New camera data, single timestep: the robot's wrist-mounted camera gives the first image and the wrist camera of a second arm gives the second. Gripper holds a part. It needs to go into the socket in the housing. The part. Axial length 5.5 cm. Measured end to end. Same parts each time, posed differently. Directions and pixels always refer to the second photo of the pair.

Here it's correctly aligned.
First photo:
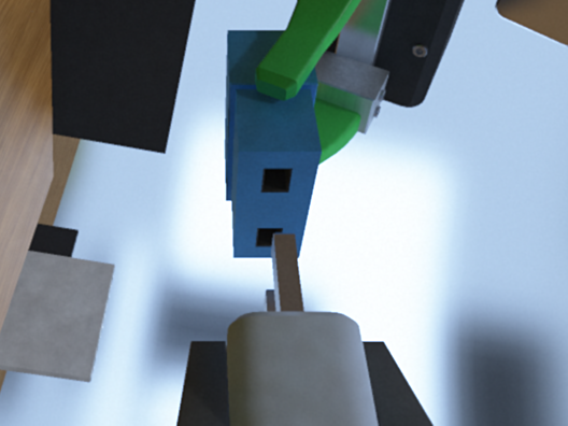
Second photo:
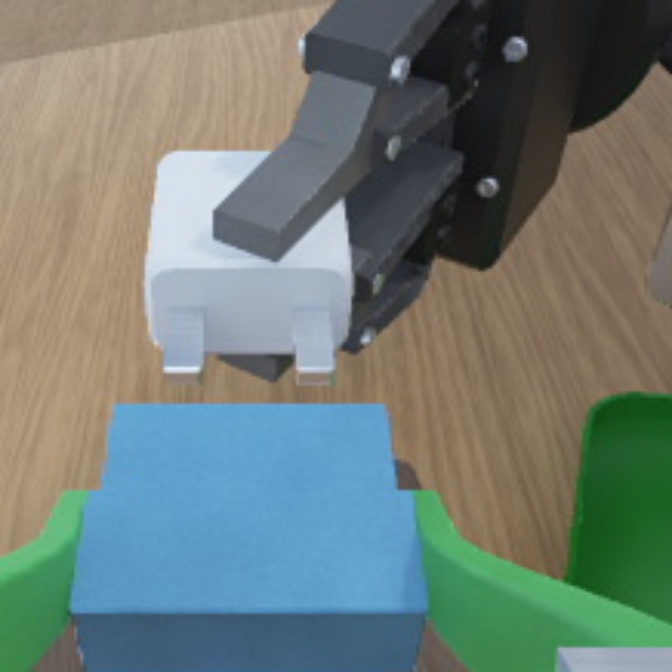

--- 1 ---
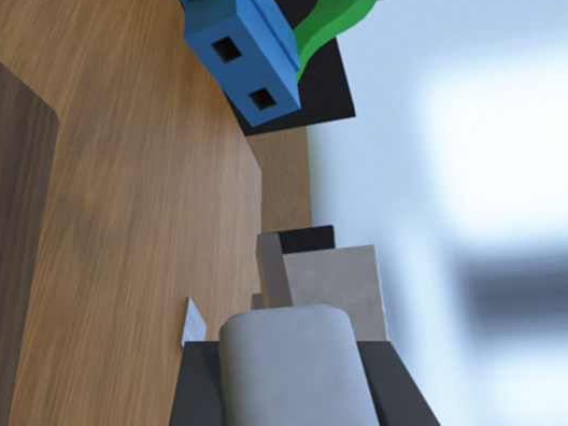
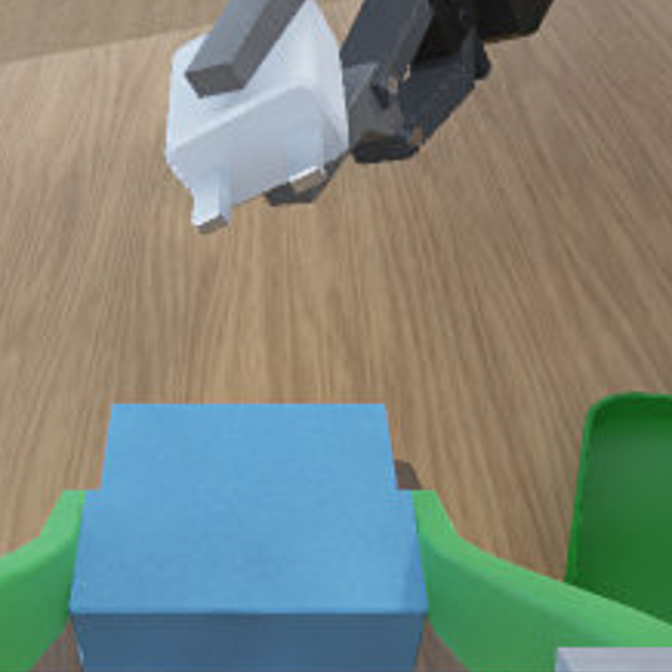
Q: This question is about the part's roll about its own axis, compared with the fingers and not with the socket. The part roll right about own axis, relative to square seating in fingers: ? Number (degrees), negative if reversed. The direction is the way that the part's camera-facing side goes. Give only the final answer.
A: 0

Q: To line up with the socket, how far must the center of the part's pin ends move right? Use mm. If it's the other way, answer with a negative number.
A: -2
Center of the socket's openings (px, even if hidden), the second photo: (248, 441)
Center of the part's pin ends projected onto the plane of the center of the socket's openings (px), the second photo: (260, 432)

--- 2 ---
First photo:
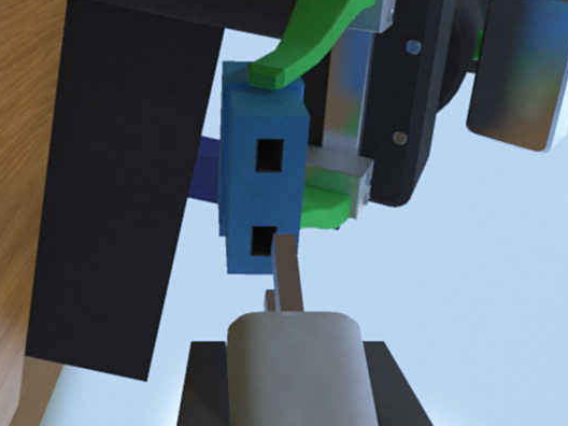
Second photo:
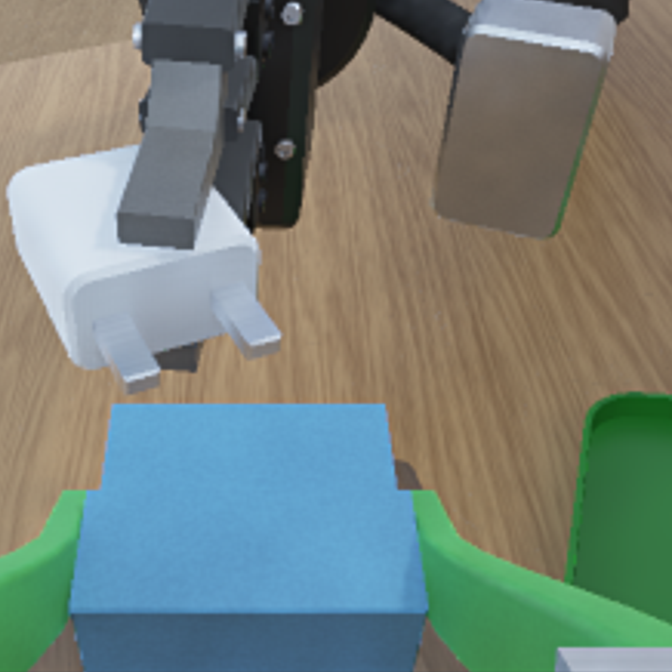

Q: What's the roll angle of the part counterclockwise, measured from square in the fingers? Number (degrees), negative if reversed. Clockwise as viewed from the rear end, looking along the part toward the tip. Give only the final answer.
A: 0

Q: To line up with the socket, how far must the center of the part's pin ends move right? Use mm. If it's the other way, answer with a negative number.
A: 7
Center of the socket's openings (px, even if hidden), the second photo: (248, 441)
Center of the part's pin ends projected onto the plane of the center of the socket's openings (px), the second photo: (202, 435)

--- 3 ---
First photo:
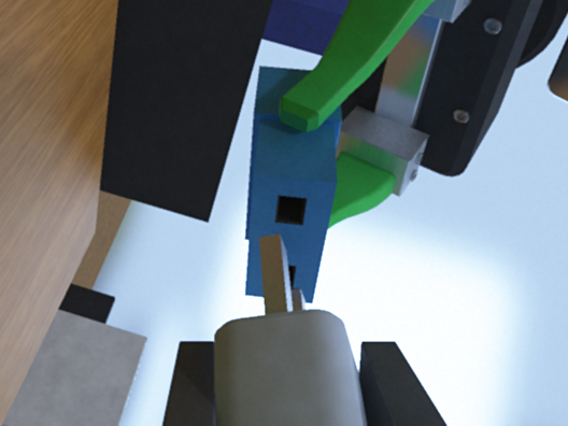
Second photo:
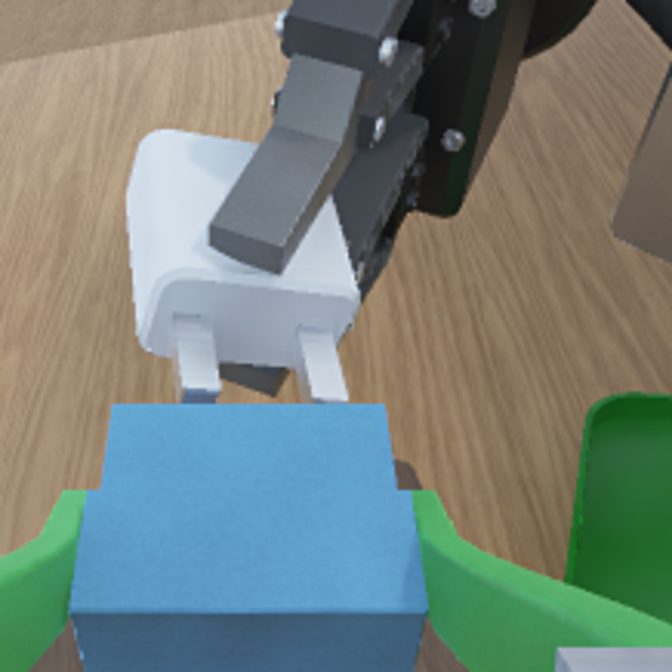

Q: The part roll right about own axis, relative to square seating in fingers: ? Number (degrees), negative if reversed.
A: 16

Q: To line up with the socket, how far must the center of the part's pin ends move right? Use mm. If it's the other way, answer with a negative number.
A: -3
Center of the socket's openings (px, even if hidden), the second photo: (248, 441)
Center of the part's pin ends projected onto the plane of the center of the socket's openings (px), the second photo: (265, 442)

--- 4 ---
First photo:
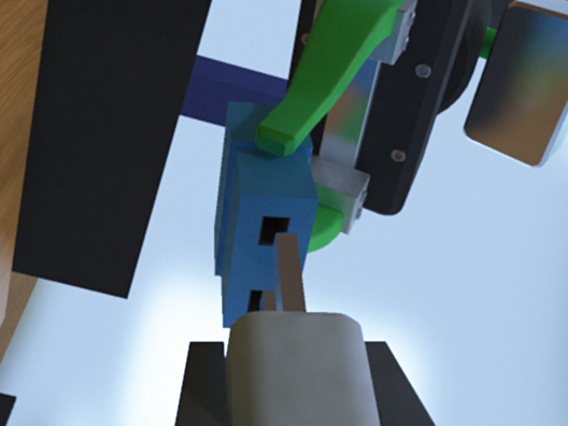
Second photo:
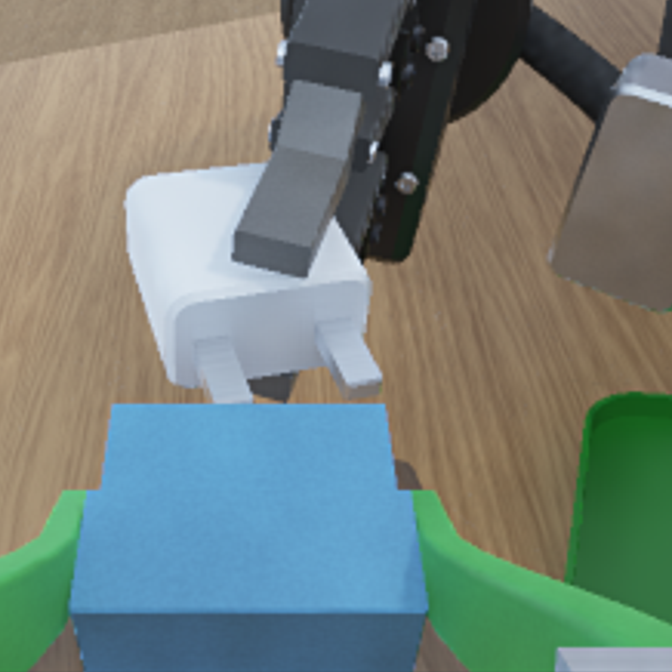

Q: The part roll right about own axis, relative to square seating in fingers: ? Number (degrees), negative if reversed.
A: -3

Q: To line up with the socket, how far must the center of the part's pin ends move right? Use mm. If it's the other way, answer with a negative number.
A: -8
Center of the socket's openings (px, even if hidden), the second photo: (248, 441)
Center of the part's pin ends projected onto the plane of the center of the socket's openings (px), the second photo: (302, 440)
